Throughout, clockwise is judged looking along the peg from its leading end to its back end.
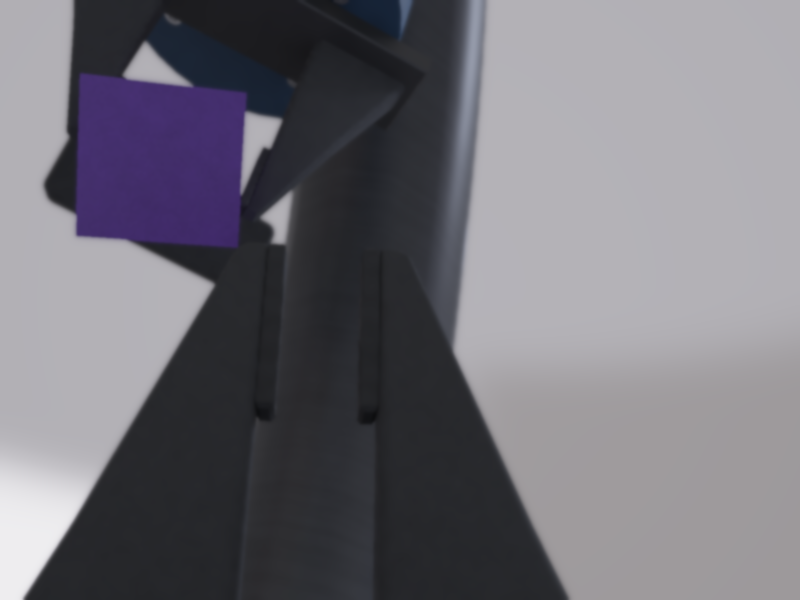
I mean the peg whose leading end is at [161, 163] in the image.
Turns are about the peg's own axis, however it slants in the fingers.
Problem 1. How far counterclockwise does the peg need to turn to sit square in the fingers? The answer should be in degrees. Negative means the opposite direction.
-21

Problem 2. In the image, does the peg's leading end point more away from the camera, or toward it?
toward
